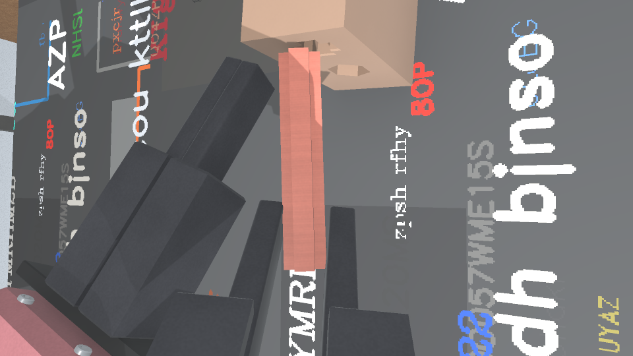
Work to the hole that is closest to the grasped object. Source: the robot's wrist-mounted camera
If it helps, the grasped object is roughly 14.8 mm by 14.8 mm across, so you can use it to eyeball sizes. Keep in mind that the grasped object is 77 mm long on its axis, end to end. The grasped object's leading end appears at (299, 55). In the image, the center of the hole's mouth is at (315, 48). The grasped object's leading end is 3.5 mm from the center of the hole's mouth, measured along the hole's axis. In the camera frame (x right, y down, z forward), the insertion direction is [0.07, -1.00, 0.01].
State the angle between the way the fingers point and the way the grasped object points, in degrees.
56°

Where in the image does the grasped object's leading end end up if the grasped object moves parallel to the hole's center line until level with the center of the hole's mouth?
(300, 45)

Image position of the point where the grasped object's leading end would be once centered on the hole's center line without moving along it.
(315, 58)

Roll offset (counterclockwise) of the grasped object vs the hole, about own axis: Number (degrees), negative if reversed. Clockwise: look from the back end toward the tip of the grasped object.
-28

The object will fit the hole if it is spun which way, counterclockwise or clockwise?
counterclockwise

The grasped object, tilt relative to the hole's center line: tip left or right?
Left

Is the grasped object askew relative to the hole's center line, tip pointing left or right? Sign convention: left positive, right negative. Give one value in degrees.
+5

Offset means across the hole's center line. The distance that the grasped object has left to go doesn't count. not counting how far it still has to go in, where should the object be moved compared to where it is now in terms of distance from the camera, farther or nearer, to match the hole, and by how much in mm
farther, 1.8 mm

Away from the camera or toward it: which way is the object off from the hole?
toward

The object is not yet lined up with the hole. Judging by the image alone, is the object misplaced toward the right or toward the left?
Toward the left

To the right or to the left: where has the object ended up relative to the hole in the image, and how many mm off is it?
To the left, 5.8 mm

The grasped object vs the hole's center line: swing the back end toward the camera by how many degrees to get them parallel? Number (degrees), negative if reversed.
-3
